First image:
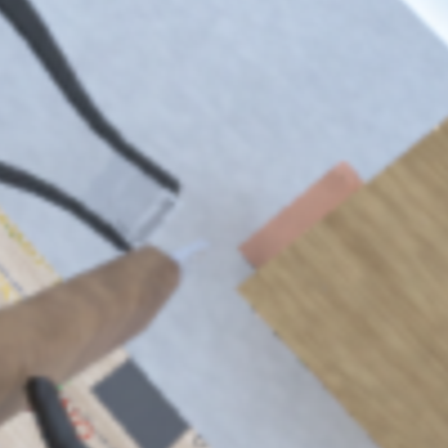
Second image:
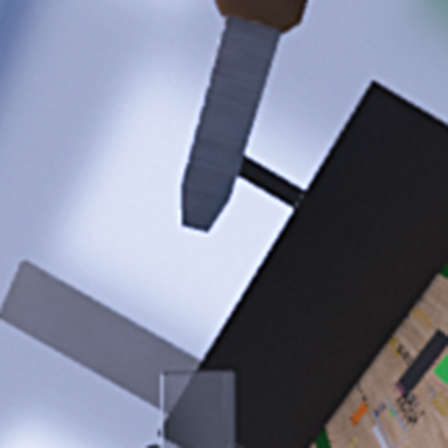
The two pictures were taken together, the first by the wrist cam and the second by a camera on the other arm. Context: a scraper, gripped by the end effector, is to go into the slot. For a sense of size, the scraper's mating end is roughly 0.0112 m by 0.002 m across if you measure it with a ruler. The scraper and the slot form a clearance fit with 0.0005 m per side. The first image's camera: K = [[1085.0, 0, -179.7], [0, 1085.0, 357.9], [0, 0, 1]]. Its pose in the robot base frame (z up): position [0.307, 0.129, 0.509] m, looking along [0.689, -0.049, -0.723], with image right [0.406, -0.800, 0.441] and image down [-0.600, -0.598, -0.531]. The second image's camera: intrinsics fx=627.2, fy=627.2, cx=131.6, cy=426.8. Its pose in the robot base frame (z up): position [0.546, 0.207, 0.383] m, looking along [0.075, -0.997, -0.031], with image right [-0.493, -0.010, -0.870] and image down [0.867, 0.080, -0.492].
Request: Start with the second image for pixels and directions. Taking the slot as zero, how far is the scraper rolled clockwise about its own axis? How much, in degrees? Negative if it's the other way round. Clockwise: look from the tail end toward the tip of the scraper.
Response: -6
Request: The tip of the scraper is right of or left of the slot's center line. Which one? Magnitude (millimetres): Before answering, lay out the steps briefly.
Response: Tip at (194, 229), slot at (196, 373)
Gap along the axis ≈ 32.1 mm
Pushed straight in, it lands at (195, 374)
Its miss has a component of 1.4 px left
Scale that way ≈ 4.62 px/mm
Offset = 1.4 / 4.62 = 0.3 mm
So: left, 0.3 mm
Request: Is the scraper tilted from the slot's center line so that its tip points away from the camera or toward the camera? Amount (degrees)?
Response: away, 26°
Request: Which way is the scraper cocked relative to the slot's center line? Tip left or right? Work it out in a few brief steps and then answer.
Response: Tip at (194, 229)
30 mm back along its center line: (237, 79)
If it were straight, that would be at (194, 96)
The difference has a component of 41.8 px right
At about 4.76 px/mm, that's 41.8 / 4.76 = 8.8 mm
Its tail end leans asin(8.8 / 30) = 17° that way, so its tip points left
So: left
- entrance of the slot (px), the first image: (154, 221)
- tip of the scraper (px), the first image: (199, 257)
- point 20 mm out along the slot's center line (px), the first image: (176, 240)
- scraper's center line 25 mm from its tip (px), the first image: (165, 276)
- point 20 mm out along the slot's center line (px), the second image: (196, 281)
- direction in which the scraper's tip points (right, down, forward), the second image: [-0.25, 0.87, 0.42]
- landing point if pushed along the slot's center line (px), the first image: (160, 225)
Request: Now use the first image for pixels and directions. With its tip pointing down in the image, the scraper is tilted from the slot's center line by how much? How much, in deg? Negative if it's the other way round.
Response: 3
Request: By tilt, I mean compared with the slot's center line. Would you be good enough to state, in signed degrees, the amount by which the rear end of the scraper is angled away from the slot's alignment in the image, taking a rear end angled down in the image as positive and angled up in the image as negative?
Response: -3°
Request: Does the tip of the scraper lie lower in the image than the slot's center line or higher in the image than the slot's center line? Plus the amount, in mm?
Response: lower, 1.1 mm
